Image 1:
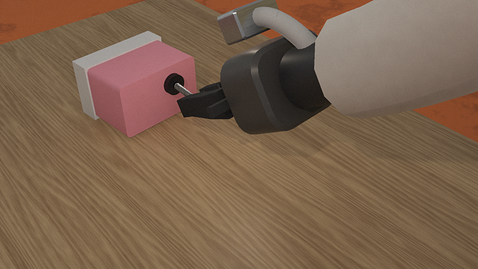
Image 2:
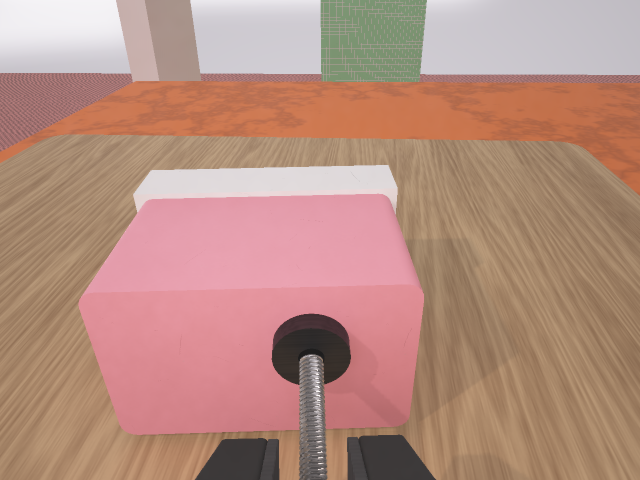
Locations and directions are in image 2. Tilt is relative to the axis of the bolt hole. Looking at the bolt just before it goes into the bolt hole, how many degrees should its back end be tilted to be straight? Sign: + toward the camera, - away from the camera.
+11°
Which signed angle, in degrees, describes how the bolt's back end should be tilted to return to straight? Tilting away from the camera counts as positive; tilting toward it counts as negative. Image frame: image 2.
-11°
